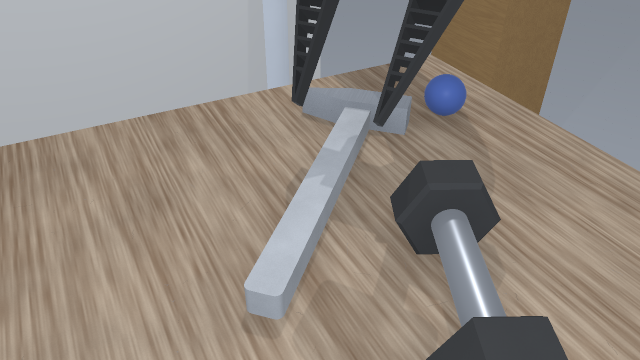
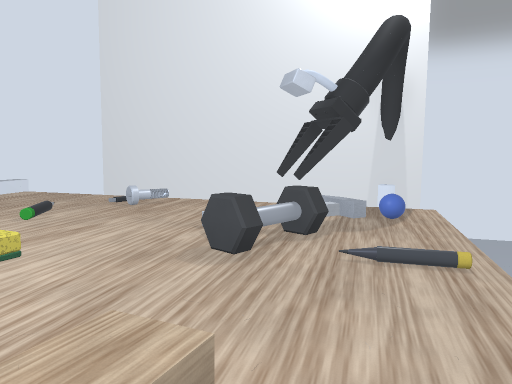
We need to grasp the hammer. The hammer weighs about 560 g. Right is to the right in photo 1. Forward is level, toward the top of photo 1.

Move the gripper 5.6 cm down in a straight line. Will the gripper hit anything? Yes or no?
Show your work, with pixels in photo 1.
Path of the gripper's tip: (336, 113) to (334, 176)
Height above the table: 6.9 cm to 1.3 cm
Nothing is in the way.
Answer: No
